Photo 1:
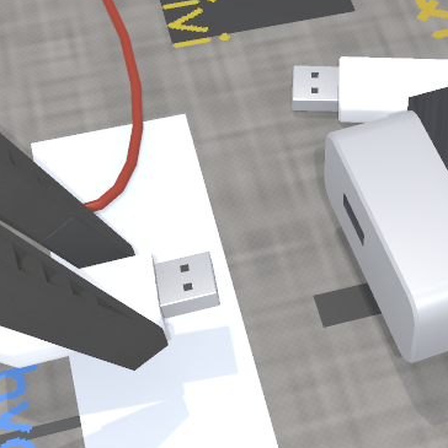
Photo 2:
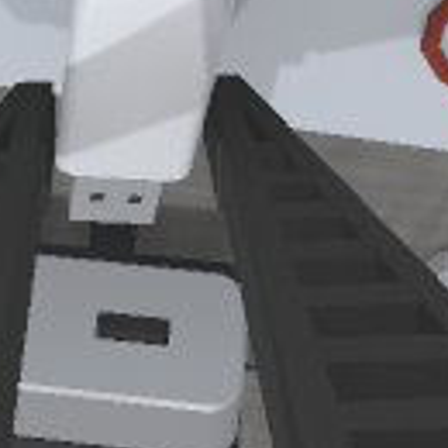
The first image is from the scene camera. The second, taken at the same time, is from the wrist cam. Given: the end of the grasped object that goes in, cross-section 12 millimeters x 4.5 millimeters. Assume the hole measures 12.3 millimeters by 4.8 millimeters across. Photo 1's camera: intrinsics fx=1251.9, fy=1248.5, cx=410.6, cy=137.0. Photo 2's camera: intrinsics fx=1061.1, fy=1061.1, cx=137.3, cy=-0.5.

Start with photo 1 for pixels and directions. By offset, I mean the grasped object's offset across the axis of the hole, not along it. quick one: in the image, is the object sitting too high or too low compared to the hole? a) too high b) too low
b

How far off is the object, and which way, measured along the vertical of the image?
3 mm toward the bottom

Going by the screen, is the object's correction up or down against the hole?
The correction is up on the screen.

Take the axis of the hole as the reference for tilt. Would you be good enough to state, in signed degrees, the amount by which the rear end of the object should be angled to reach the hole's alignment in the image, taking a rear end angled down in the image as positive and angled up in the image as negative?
+3°

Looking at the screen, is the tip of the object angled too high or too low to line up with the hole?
Too low

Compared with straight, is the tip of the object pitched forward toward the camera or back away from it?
The tip is pitched forward toward the camera.

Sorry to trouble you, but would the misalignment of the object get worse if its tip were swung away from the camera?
No
